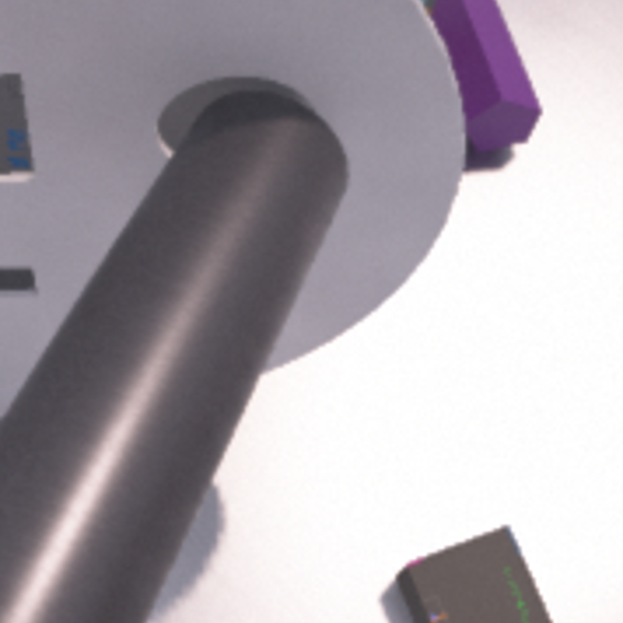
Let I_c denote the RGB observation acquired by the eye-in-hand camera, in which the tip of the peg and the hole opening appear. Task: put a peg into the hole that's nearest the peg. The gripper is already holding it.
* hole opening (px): (238, 130)
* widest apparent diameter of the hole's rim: 162 px
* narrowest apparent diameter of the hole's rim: 102 px
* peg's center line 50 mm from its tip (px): (127, 415)
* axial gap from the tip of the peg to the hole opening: 6 mm
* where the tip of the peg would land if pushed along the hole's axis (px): (270, 122)

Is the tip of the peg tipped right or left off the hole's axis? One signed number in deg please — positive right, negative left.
21

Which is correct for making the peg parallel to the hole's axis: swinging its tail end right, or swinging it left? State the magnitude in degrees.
right, 21 degrees

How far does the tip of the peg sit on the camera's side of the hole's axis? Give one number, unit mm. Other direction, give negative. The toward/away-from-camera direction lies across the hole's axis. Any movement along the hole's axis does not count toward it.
1

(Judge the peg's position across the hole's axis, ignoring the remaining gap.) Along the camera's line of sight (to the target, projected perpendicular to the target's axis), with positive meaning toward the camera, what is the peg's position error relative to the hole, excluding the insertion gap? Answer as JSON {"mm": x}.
{"mm": 1}

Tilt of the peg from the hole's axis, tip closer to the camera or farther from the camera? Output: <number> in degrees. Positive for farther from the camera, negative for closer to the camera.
16

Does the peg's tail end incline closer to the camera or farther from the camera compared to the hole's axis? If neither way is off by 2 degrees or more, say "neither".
closer
